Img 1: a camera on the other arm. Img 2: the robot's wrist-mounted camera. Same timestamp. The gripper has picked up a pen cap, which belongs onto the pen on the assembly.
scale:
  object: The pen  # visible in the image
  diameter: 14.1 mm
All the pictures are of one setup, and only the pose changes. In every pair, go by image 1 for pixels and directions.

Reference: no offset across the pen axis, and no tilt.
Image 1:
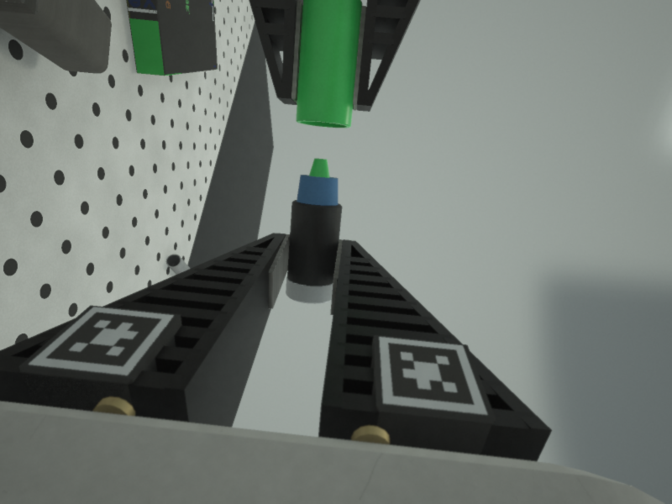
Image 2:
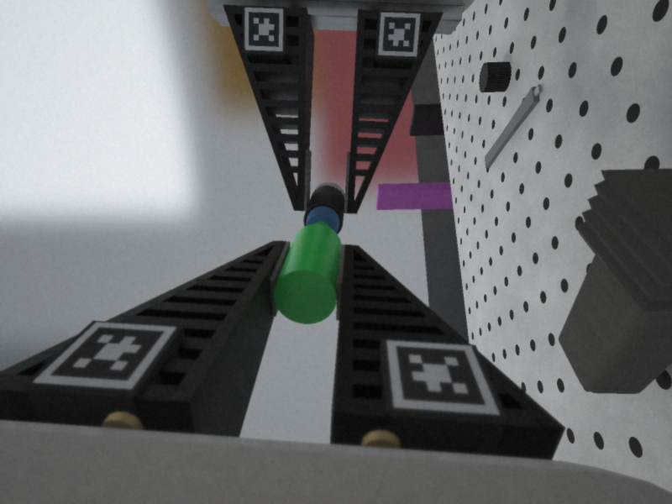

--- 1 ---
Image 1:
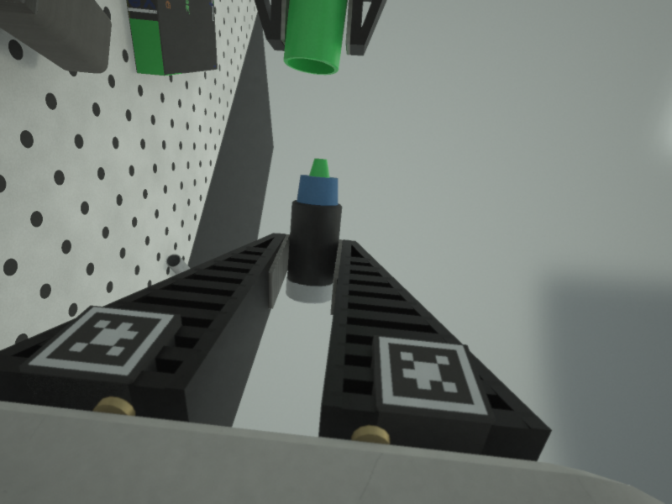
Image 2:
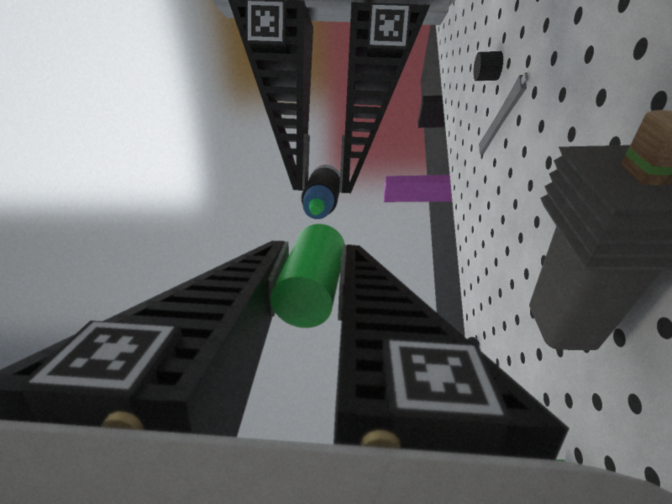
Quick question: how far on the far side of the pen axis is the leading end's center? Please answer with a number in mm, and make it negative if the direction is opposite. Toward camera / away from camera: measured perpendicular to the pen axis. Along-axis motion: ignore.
3.6
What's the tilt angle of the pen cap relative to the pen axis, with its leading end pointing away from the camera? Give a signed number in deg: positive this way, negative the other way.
-2
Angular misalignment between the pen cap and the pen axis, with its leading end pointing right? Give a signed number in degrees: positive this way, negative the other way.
-3
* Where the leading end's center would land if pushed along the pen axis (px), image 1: (304, 157)
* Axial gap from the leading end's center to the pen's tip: 28.5 mm

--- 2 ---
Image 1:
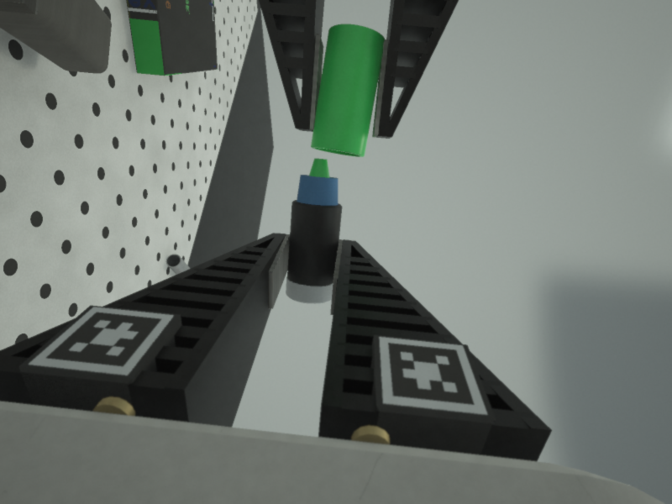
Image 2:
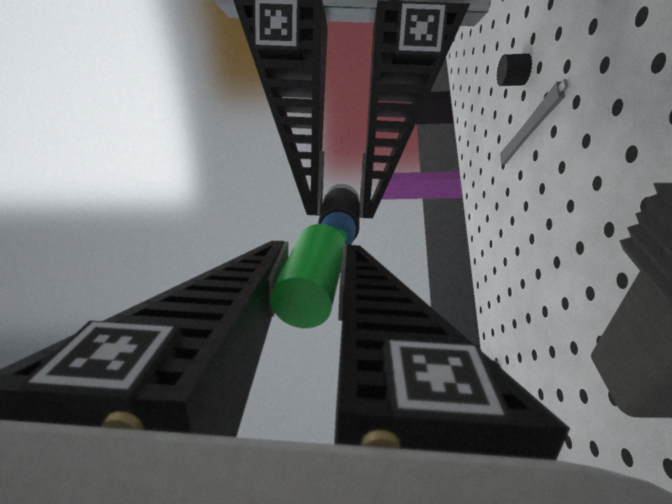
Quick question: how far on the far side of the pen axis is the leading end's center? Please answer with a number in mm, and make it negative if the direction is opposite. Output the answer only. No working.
-0.4
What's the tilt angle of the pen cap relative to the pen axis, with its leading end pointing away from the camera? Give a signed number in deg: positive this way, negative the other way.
-2
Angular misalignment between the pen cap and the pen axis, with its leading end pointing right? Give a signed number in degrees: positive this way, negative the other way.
-5
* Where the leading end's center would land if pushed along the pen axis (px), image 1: (336, 160)
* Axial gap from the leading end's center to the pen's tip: 2.5 mm

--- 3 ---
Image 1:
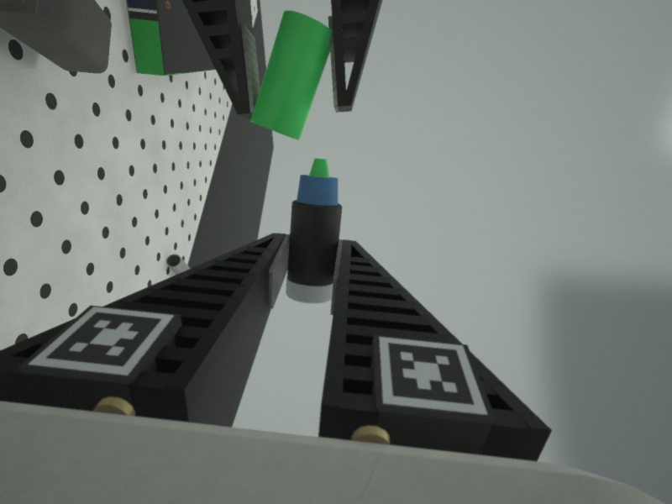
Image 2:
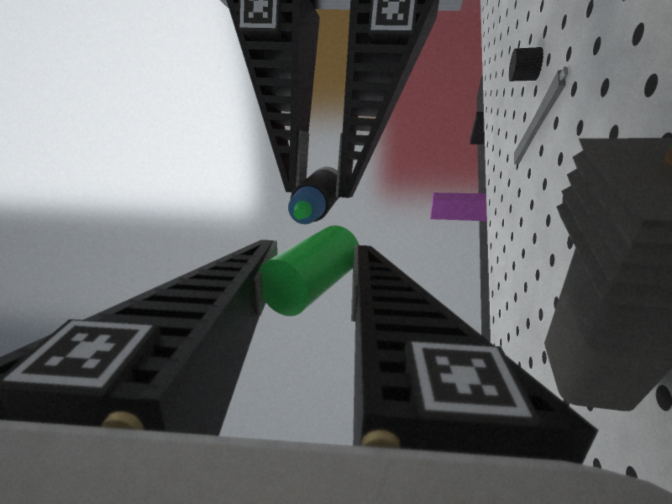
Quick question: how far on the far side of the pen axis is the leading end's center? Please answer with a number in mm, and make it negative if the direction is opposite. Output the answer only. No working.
11.4
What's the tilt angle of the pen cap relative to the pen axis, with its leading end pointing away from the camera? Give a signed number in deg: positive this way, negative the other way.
4
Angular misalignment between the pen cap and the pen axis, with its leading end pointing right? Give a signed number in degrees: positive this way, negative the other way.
-16
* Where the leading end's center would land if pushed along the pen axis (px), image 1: (274, 154)
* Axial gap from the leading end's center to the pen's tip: 8.0 mm
